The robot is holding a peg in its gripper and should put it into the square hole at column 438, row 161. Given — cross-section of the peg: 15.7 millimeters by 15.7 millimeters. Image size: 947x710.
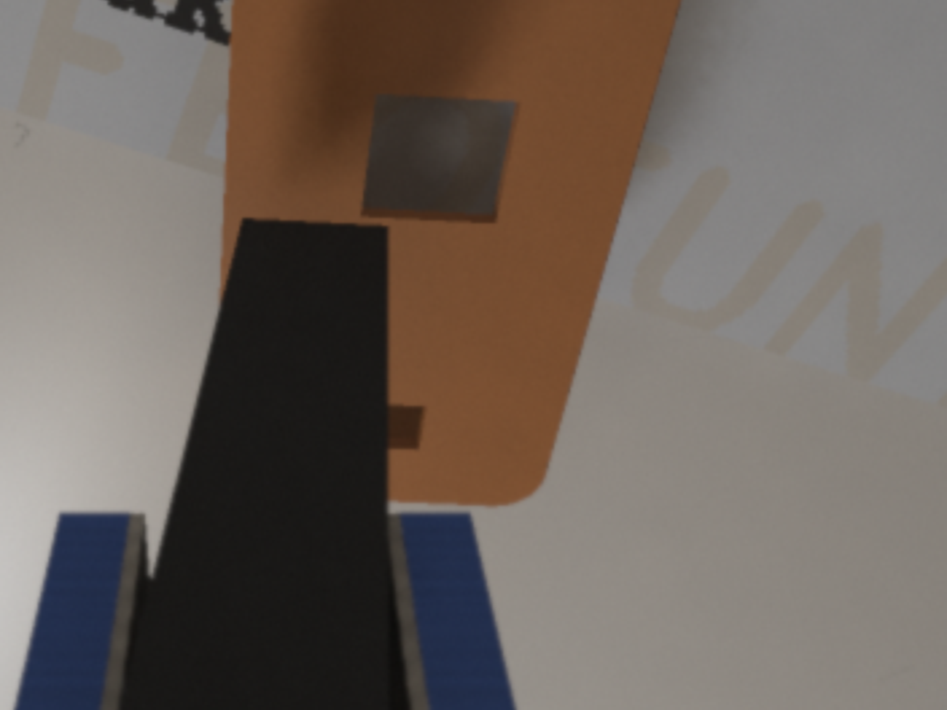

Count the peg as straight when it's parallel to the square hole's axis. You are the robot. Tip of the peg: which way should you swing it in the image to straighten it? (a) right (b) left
b
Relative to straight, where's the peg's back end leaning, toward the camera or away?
It's leaning toward the camera.
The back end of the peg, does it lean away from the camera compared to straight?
No
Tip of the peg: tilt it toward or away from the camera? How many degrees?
Toward, 4.0°
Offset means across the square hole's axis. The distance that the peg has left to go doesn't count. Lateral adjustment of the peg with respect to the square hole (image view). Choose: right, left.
Right
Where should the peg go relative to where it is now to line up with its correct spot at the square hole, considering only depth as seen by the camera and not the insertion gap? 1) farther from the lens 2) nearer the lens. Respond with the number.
2
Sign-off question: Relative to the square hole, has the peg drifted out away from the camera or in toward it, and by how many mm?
Out away from the camera, 6 mm
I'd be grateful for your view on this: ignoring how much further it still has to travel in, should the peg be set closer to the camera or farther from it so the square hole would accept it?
closer
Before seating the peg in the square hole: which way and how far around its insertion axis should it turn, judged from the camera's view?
clockwise 3.5°
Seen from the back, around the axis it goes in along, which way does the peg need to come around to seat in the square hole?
Clockwise
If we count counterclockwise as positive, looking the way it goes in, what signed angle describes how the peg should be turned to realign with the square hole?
-3.5°
